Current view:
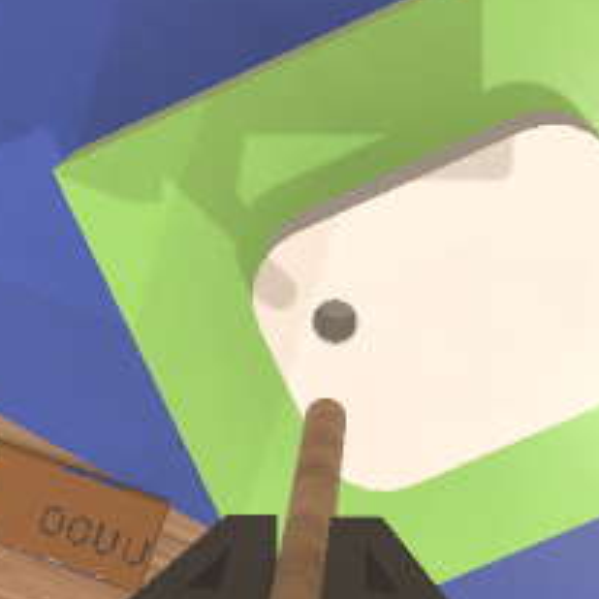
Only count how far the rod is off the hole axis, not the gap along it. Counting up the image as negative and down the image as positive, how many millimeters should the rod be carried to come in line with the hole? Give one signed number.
-3 mm
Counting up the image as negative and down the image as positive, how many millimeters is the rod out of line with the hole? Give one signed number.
+3 mm
